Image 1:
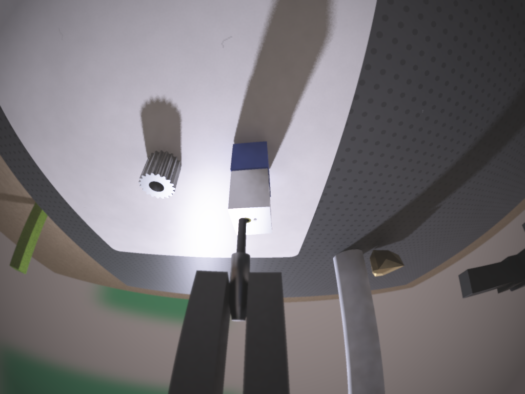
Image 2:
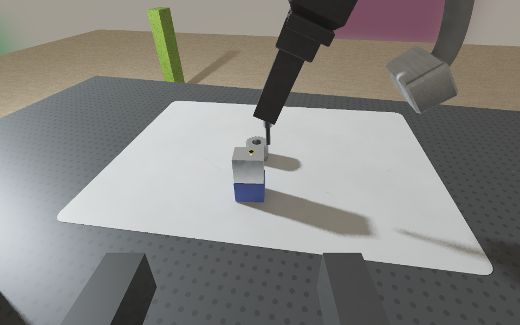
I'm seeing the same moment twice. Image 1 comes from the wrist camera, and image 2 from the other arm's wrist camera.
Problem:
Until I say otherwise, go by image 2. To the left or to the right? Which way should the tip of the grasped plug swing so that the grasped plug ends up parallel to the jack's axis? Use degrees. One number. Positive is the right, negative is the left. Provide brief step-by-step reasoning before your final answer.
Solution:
Tip at [268, 144]
20 mm back along its center line: [267, 123]
If it were straight, that would be at [268, 124]
The difference has a component of 0.6 px to the left
At about 1.21 px/mm, that's 0.6 / 1.21 = 0.5 mm
Its back end leans asin(0.5 / 20) = 1° that way, so its tip points to the right
So: -1

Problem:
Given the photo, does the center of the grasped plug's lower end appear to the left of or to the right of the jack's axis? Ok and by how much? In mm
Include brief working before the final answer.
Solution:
Tip at [268, 144], jack at [251, 151]
Gap along the axis ≈ 8.6 mm
Pushed straight in, it lands at [268, 152]
Its miss has a component of 16.9 px to the right
Scale that way ≈ 1.11 px/mm
Offset = 16.9 / 1.11 = 15.2 mm
So: 15.2 mm right

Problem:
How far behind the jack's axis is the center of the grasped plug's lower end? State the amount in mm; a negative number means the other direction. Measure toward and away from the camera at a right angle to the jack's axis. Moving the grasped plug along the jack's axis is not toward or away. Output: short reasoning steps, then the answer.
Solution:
Image 2: tip at [268, 144], jack at [251, 151]
Image 1: tip at [242, 218], jack at [245, 220]
Let g be the gap along the axis, d the offset away from image 2's camera, and s the offset to the right in image 2
s ≈ 15.2 mm
In image 2 it looks 5.6 mm out along the axis: 0.82 g + 0.57 d - 0.02 s = 5.6
In image 1 it looks -1.4 mm across the axis (right is positive): -0.98 d - 0.22 s = -1.4
Solving: g = 8.6 mm, d = -2.0 mm
So: -2.0

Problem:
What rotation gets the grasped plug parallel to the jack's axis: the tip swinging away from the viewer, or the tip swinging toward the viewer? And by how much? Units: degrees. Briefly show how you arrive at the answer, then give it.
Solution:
If it were straight, the grasped plug would be seen about 57° from end-on
It's seen about 58° from end-on
Its back end leans 58 - 57 = 1° away from the viewer, so its tip points toward the viewer
So: 1 degree away
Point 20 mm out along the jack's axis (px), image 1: [245, 254]
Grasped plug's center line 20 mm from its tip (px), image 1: [240, 260]
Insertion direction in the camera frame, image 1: [-0.02, -0.79, 0.61]
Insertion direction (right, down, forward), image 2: [0.01, 0.79, 0.61]
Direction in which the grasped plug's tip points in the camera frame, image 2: [0.04, 0.81, 0.59]
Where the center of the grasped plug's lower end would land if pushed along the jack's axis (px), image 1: [243, 203]
